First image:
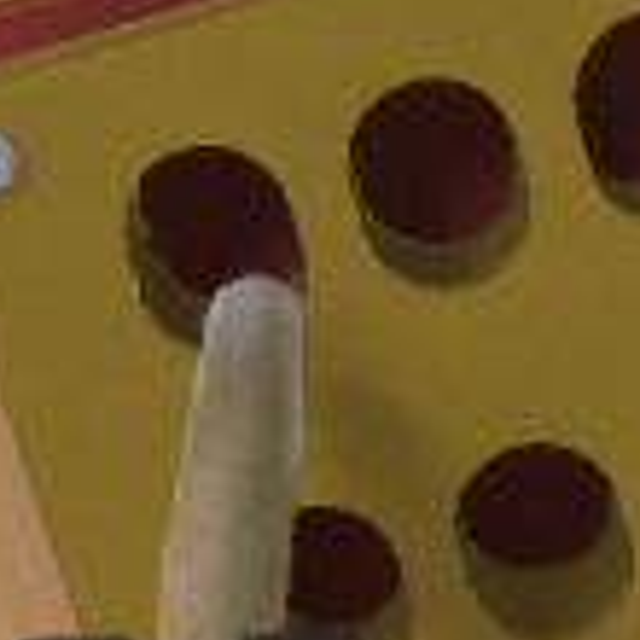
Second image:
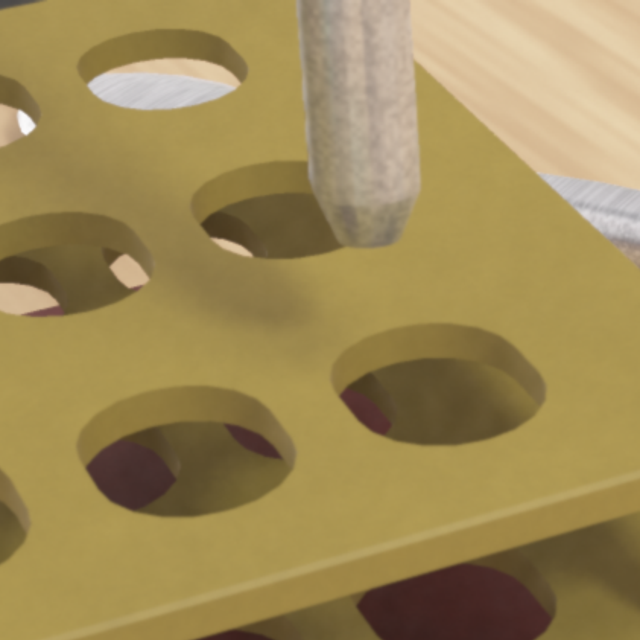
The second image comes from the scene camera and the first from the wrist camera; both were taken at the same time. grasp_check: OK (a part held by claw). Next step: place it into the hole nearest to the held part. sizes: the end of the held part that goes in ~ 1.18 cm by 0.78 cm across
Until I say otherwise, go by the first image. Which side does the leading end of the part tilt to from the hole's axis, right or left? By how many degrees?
right, 1°
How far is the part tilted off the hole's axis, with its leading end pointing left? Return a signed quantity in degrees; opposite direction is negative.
-1
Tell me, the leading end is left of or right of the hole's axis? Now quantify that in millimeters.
right, 4 mm
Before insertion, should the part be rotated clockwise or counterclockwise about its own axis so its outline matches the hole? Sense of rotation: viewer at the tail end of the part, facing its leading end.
counterclockwise
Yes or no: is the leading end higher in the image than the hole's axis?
no
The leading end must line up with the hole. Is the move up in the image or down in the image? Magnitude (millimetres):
up, 4 mm
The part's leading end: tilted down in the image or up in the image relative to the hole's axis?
up
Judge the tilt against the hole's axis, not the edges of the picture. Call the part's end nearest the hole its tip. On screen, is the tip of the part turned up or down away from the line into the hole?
up
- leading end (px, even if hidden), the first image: (259, 327)
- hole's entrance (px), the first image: (215, 253)
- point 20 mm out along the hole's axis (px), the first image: (203, 303)
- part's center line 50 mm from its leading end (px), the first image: (221, 608)
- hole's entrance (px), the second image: (437, 382)
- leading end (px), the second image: (368, 233)
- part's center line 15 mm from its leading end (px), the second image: (355, 35)
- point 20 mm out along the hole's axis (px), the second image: (420, 139)
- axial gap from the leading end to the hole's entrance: 11 mm
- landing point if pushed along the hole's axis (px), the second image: (378, 362)
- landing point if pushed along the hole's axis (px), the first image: (263, 298)
